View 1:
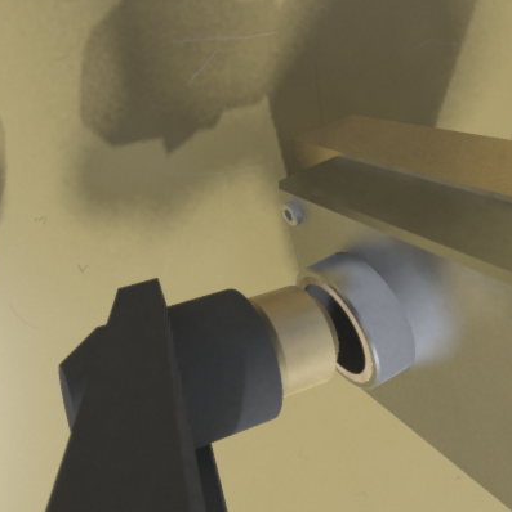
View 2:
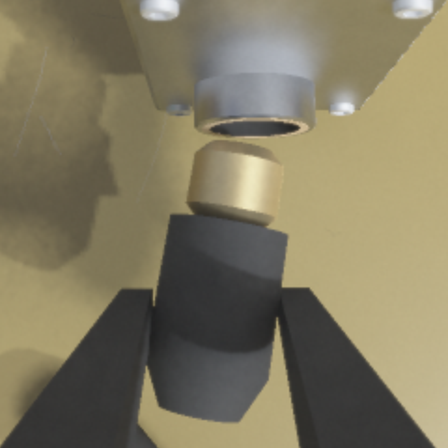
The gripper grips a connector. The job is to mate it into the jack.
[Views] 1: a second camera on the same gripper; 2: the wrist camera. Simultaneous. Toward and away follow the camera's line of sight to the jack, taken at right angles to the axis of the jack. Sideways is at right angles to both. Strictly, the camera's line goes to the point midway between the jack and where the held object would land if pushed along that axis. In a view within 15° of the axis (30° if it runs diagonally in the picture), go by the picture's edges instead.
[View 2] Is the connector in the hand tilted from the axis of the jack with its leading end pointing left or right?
right
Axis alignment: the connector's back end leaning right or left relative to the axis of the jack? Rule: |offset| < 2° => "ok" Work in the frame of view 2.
left
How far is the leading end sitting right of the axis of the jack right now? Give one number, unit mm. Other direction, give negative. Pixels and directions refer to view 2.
-3
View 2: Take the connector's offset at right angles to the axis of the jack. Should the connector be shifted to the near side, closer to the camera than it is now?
No
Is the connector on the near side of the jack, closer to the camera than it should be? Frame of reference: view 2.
Yes
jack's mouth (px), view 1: (332, 328)
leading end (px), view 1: (317, 328)
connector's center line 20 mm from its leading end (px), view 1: (215, 362)
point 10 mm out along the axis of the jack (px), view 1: (286, 353)
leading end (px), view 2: (241, 147)
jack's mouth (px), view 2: (255, 128)
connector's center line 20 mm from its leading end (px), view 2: (223, 259)
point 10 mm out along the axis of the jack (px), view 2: (256, 183)
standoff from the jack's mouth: 4 mm
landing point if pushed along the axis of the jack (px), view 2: (241, 127)
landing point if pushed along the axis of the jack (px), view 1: (334, 319)
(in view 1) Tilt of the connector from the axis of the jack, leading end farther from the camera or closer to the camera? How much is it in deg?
6° farther
